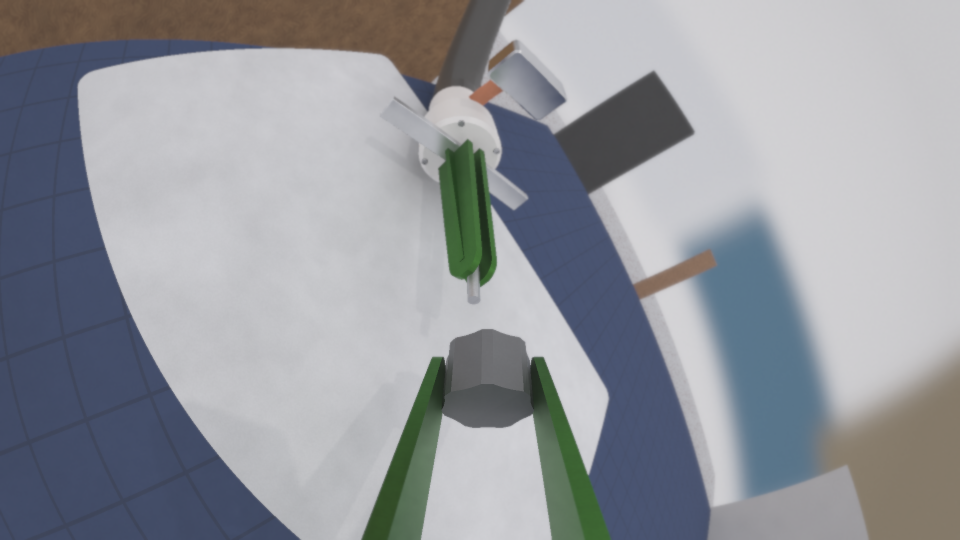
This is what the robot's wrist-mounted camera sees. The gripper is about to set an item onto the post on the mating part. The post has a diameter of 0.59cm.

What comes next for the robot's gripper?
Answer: Tilt the item's tail end 3° to the right and 8° further from the camera, pivoting on its leading end. Shift the item 0.5 cm to the left. Then guide it straight on.
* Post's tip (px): [473, 300]
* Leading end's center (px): [487, 356]
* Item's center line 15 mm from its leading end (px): [487, 388]
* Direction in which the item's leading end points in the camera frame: [0.02, -0.62, 0.79]
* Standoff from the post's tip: 2.9 cm
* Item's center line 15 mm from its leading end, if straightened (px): [489, 390]
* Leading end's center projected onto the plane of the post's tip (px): [484, 299]
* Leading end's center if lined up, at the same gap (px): [475, 357]
